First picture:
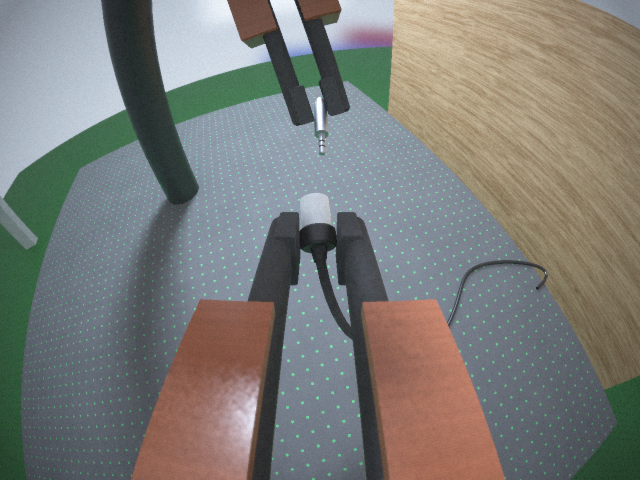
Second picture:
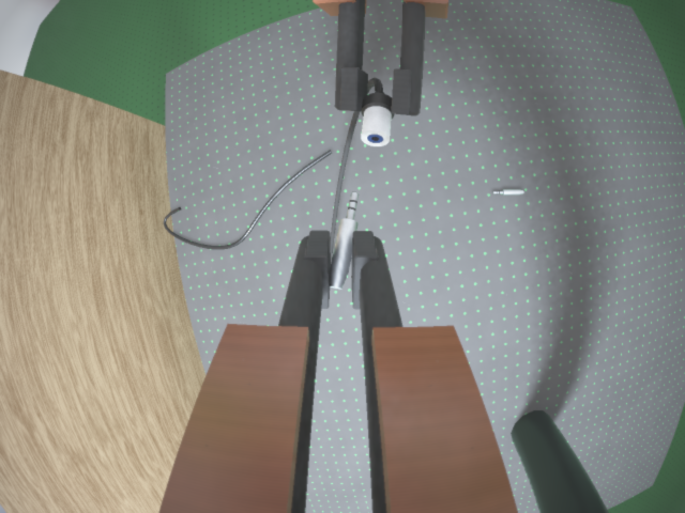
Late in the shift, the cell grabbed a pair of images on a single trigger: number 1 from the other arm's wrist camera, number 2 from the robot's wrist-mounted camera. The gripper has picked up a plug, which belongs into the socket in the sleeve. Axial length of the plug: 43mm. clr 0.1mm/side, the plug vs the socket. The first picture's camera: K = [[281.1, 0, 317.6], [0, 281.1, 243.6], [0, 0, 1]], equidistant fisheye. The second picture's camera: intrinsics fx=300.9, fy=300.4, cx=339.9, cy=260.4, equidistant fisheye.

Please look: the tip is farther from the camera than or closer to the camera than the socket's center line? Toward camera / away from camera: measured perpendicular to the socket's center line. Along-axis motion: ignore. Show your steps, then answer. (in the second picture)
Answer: The second picture: tip at (355, 192), socket at (375, 138)
The first picture: tip at (322, 154), socket at (314, 200)
Let g be the gap along the axis, d the offset away from the second picture's camera, and s the offset to the right in the second picture
s ≈ -6.2 mm
In the second picture it looks 24.7 mm out along the axis: 0.82 g + 0.58 d + 0.02 s = 24.7
In the first picture it looks 23.8 mm out along the axis: 0.88 g - 0.47 d - 0.07 s = 23.8
Solving: g = 28.2 mm, d = 3.0 mm
Final answer: farther
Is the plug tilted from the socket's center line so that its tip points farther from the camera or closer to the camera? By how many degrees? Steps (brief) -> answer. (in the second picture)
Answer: If it were straight, the plug would be seen about 66° from end-on
It's seen about 66° from end-on
Its back end leans 66 - 66 = 0°
Final answer: 0°
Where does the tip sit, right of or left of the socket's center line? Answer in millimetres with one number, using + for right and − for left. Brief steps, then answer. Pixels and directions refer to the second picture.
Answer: Tip at (355, 192), socket at (375, 138)
Gap along the axis ≈ 28.2 mm
Pushed straight in, it lands at (361, 140)
Its miss has a component of 13.2 px left
Scale that way ≈ 2.11 px/mm
Offset = 13.2 / 2.11 = 6.3 mm
Final answer: -6.3
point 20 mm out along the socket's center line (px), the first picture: (310, 165)
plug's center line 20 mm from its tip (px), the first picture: (321, 126)
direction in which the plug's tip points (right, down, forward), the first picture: [0.03, 0.95, -0.32]
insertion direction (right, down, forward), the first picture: [0.09, 0.94, -0.33]
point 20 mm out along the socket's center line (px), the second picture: (371, 175)
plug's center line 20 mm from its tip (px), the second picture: (346, 235)
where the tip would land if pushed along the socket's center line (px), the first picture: (328, 200)
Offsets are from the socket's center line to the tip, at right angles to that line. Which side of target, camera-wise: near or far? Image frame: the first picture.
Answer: Far.
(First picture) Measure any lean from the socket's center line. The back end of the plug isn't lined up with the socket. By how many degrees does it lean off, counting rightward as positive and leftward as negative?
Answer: +4°
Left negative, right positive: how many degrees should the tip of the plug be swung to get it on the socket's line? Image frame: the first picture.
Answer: 4°
